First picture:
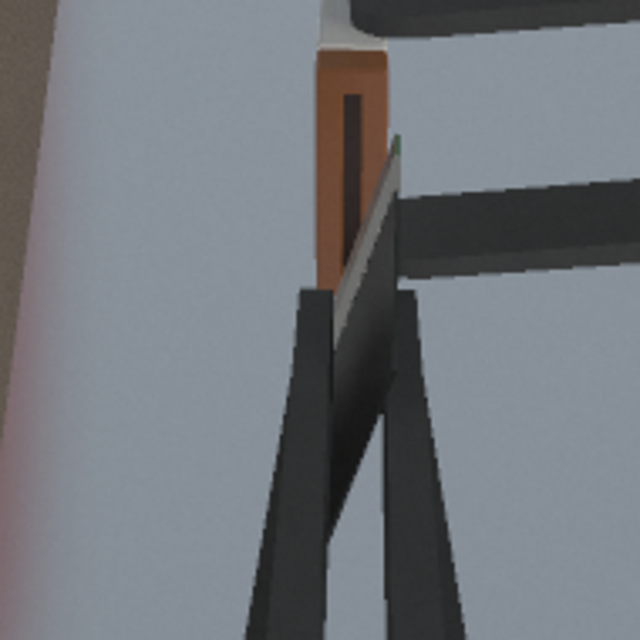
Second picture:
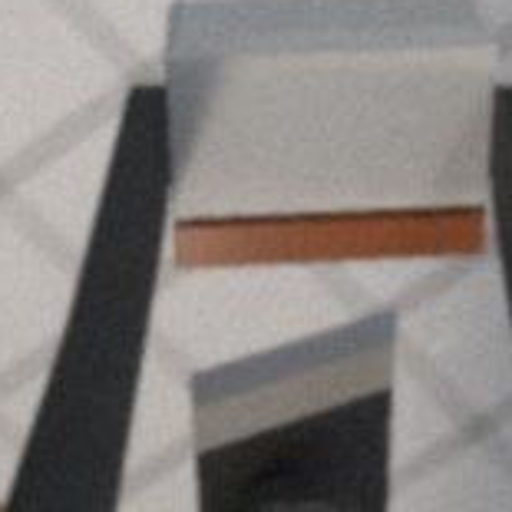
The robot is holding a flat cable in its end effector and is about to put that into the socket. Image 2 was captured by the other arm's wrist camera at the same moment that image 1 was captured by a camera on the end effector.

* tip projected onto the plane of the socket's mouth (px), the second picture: [295, 246]
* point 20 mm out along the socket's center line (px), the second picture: [327, 392]
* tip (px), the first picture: [365, 222]
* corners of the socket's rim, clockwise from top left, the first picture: [342, 95], [360, 96], [359, 275], [342, 275]
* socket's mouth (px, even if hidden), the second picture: [328, 233]
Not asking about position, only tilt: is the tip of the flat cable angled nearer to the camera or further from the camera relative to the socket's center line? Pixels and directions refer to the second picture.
nearer
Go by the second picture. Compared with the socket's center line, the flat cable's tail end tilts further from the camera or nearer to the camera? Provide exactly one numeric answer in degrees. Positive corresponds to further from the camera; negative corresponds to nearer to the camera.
1.8
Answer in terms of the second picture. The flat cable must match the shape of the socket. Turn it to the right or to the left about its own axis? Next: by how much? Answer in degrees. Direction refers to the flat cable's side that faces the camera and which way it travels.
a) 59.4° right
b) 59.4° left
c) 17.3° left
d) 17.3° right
c
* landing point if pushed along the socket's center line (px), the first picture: [365, 161]
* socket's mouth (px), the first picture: [351, 187]
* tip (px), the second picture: [295, 342]
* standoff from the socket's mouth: 0.0116 m
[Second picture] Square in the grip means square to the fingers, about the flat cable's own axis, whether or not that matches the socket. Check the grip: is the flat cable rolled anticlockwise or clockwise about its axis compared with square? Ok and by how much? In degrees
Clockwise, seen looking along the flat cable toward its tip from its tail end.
clockwise, 17.3°
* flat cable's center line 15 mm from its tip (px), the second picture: [296, 450]
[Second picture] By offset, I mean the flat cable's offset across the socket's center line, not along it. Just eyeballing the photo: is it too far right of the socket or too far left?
It's too far left.
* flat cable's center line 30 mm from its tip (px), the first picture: [353, 446]
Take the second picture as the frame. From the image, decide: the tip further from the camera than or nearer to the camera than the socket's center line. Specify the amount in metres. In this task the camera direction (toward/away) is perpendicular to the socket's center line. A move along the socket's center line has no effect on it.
nearer, 0.0016 m
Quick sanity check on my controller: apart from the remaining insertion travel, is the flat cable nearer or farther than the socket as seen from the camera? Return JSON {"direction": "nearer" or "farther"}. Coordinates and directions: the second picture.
{"direction": "nearer"}
